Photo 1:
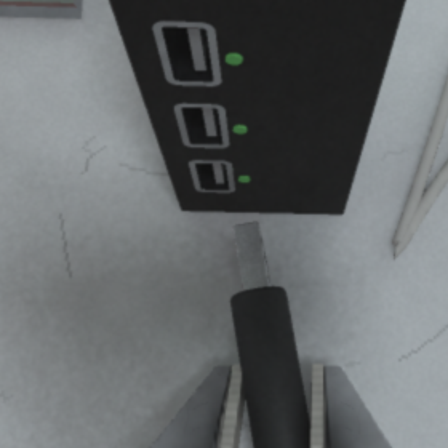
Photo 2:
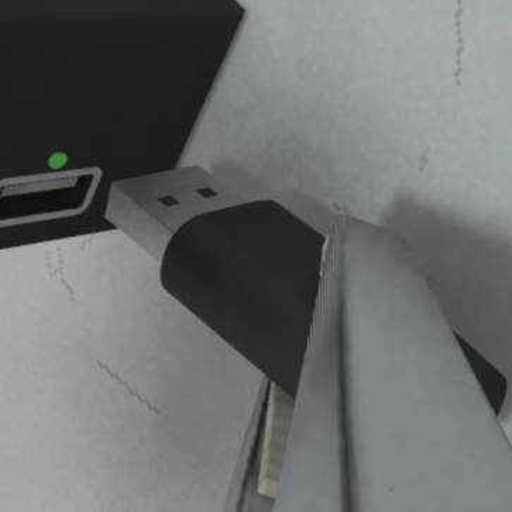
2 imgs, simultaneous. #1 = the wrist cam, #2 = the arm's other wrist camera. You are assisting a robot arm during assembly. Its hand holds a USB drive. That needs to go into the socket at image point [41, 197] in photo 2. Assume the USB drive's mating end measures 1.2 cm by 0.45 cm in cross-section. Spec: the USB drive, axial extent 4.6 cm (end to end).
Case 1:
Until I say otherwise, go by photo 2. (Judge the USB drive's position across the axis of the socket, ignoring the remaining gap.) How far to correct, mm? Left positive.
9.6 mm
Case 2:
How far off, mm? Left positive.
-9.6 mm
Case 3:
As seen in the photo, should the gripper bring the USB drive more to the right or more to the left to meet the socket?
It should bring it more to the left.
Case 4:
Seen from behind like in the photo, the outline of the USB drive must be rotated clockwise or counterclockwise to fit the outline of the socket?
clockwise
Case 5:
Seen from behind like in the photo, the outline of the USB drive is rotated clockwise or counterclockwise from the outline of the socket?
counterclockwise
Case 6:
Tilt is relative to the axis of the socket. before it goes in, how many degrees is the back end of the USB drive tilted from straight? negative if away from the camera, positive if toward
+8°
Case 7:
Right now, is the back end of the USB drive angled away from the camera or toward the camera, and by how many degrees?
Toward the camera, 8 degrees
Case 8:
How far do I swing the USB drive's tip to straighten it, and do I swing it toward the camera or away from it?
8°, toward the camera
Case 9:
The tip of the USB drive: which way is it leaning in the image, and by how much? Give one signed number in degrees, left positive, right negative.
7°
